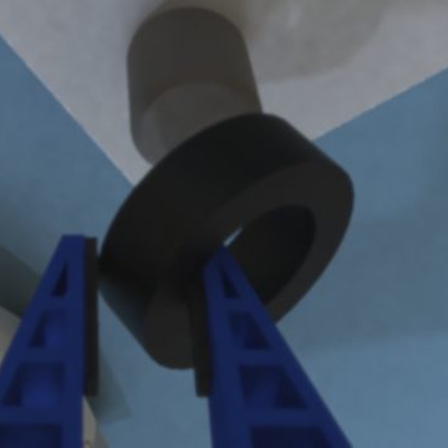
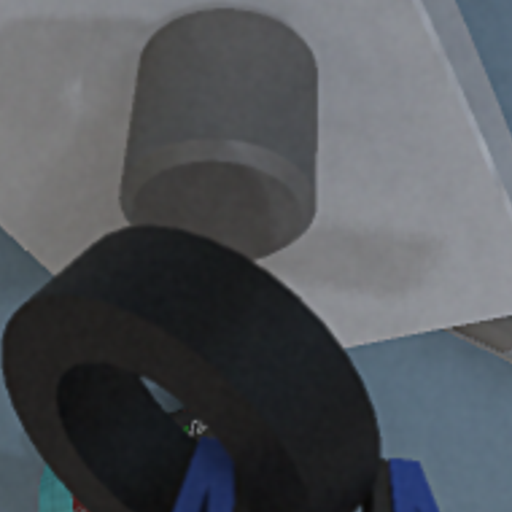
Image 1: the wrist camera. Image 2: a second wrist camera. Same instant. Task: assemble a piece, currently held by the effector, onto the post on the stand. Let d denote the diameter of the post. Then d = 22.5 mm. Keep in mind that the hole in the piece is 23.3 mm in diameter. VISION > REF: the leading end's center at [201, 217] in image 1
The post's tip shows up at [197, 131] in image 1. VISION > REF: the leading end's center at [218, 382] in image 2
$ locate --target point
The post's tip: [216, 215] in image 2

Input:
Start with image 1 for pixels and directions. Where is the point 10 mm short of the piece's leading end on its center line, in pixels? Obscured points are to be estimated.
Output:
[245, 261]
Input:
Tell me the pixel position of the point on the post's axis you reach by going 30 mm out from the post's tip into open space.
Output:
[216, 253]
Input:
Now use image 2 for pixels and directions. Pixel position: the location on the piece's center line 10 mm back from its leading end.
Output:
[160, 446]
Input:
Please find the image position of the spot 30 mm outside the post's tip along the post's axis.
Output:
[200, 457]
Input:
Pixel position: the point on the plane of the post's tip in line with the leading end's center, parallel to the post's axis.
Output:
[228, 214]
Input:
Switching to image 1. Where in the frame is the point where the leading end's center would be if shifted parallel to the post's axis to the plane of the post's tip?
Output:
[189, 133]
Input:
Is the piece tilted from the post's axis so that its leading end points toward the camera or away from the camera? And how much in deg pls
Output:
Toward, 14.0 degrees
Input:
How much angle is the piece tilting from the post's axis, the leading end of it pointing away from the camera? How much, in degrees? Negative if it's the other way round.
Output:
-14.0
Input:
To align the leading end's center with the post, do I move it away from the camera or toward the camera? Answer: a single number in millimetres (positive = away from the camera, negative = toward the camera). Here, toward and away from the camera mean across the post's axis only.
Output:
-0.2
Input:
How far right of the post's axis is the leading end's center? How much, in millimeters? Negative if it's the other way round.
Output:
-1.4
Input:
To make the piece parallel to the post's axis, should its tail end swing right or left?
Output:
Left
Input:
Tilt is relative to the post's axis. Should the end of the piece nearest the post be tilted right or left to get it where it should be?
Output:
right
